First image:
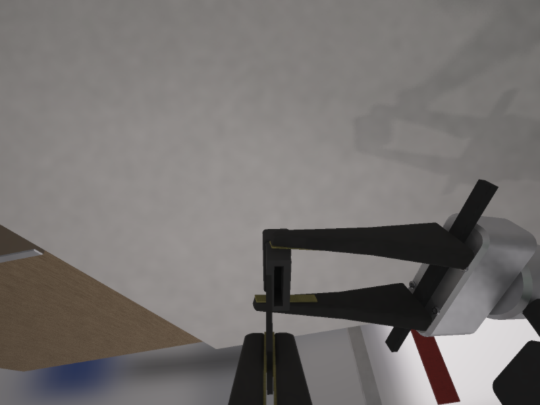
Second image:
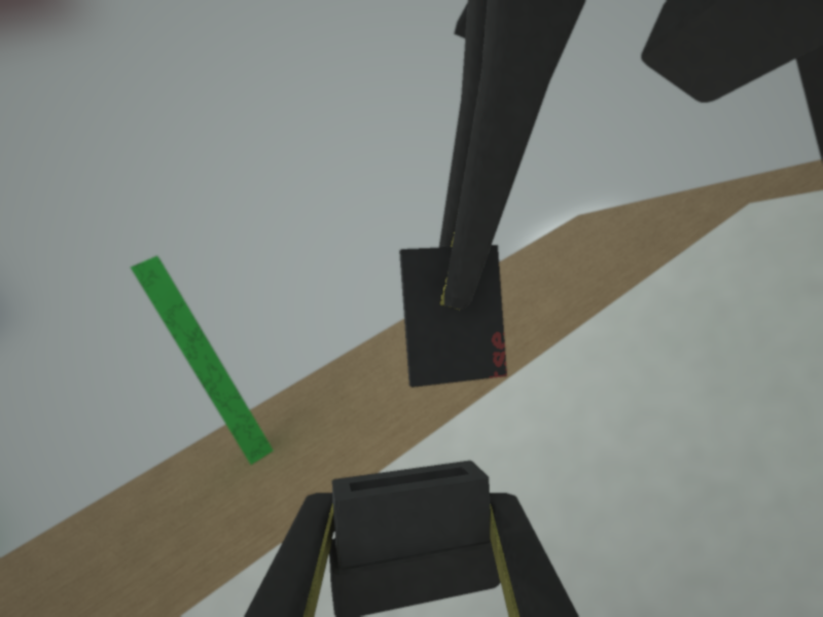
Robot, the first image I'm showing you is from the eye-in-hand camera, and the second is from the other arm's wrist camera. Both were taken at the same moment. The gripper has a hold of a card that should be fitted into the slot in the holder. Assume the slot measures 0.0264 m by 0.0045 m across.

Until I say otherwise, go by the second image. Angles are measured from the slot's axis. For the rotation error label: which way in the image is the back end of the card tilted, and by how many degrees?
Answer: Left, 1.6°

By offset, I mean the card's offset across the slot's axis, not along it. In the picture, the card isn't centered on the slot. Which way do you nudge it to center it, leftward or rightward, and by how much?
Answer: Leftward, 12.3 mm

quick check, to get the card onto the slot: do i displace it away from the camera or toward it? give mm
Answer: toward the camera, 9.1 mm
